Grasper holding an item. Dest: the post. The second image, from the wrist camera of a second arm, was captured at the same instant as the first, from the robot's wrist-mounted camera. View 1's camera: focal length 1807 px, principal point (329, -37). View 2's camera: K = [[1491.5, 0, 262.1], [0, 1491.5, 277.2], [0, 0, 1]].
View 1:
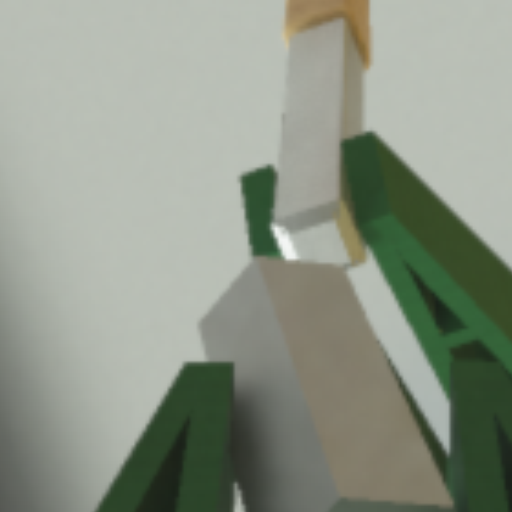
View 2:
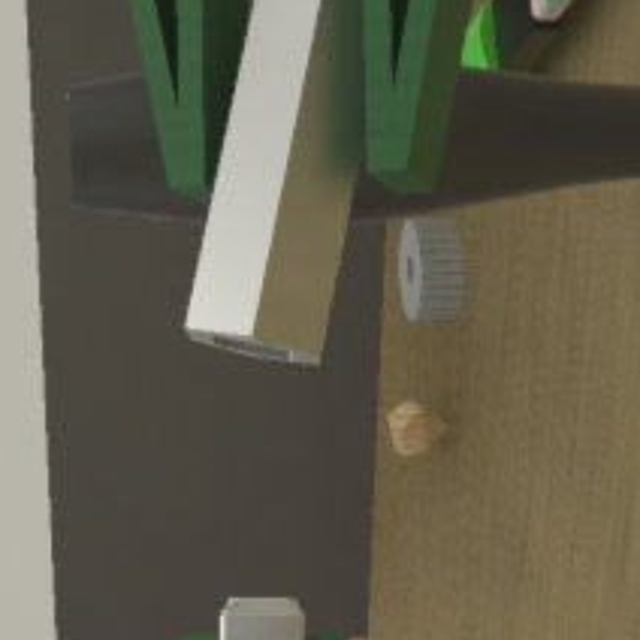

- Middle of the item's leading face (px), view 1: (285, 331)
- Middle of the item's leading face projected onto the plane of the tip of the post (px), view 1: (293, 210)
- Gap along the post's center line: 29.7 mm
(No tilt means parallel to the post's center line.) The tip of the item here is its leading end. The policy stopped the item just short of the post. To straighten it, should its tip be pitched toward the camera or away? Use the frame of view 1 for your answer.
Its tip should be pitched toward the camera.
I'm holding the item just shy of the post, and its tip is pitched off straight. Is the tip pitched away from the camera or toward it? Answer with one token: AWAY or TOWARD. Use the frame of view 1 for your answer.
AWAY
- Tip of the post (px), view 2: (262, 598)
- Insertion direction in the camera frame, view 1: [0.01, -0.30, 0.95]
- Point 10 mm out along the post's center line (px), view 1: (317, 287)
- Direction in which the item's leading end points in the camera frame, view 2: [-0.20, 0.97, -0.16]
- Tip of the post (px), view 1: (319, 248)
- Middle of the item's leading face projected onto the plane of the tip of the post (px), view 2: (253, 596)
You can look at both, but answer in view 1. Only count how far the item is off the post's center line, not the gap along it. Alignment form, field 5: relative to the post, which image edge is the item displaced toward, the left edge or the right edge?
Left edge
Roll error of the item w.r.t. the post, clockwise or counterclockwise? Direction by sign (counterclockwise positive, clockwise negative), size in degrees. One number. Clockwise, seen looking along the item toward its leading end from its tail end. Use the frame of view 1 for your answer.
-1
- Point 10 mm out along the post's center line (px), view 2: (262, 510)
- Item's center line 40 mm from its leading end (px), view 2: (316, 40)
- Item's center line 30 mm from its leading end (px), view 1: (335, 473)
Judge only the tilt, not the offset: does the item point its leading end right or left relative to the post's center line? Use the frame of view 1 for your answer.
Left
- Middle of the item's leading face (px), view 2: (253, 348)
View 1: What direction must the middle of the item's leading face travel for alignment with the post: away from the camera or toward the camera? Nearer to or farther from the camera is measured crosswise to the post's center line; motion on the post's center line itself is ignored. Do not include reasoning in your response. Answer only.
Away
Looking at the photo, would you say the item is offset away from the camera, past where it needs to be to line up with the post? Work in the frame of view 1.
No
